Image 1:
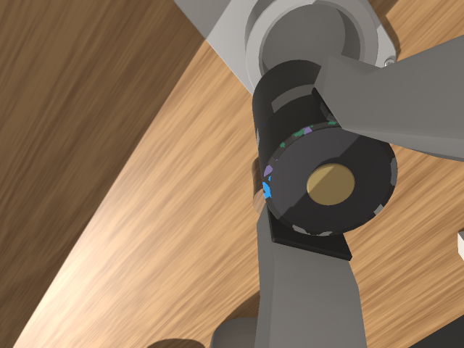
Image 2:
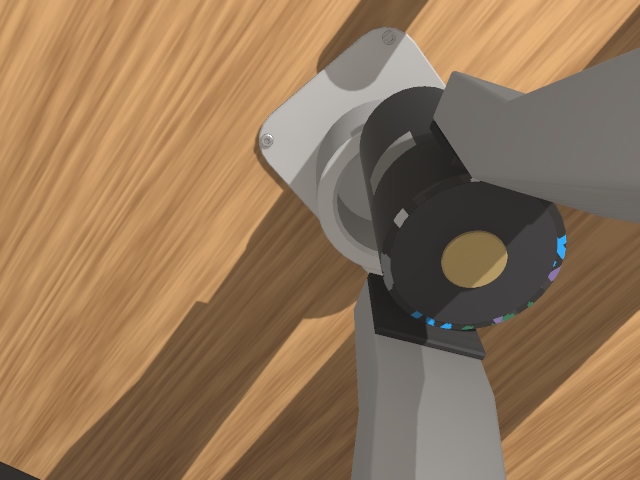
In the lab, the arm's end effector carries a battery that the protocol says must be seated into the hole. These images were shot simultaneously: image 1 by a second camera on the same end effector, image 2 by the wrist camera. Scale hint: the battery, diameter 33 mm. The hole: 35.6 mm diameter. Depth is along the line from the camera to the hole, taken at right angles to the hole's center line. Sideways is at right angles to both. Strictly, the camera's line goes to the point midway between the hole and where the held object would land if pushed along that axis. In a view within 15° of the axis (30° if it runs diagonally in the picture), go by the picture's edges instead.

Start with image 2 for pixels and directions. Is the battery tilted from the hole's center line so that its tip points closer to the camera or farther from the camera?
Closer

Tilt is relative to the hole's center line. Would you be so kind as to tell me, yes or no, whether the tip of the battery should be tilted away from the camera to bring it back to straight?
Yes

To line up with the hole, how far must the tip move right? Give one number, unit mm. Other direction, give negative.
-12

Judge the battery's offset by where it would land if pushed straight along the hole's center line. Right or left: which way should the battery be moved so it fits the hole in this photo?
left

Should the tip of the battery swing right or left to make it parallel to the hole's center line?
Left

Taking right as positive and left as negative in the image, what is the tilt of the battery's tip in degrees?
2°

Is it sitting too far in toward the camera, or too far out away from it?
Too far in toward the camera
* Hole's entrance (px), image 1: (311, 57)
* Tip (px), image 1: (294, 103)
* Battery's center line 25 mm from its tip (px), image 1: (305, 127)
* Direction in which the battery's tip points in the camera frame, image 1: [0.00, -0.48, 0.88]
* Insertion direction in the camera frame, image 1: [0.01, -0.53, 0.85]
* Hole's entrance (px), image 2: (397, 201)
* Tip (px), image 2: (418, 145)
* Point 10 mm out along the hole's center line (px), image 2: (402, 215)
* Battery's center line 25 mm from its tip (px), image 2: (435, 180)
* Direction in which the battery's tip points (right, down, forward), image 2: [0.00, -0.48, 0.88]
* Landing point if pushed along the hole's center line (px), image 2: (417, 144)
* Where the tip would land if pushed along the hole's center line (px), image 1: (294, 102)

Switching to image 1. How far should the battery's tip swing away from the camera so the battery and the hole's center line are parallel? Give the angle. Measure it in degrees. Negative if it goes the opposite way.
-2

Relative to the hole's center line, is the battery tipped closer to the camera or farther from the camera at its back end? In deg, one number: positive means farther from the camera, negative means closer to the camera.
-2
